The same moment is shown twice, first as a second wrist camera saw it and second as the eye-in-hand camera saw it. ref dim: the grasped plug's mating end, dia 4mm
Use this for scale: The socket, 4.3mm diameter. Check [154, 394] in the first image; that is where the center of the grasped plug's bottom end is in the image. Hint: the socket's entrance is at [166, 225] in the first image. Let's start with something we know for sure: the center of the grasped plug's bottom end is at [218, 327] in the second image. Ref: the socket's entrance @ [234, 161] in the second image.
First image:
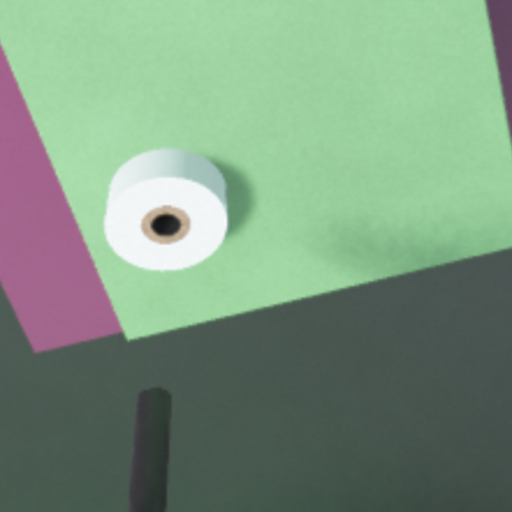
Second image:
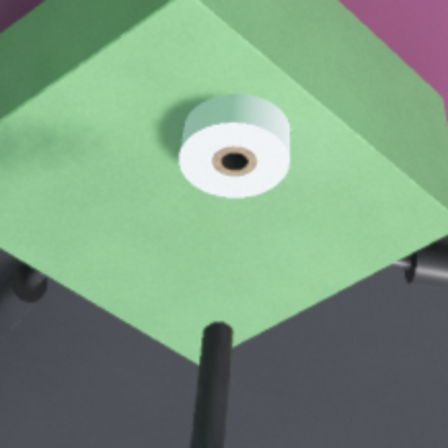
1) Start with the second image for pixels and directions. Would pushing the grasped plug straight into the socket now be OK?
Yes. It's lined up and straight, so slide it straight in.
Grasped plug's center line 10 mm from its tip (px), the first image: [148, 481]
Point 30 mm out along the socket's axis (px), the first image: [151, 429]
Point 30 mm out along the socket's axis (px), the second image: [215, 359]
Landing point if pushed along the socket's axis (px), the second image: [234, 161]
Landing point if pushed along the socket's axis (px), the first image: [166, 224]
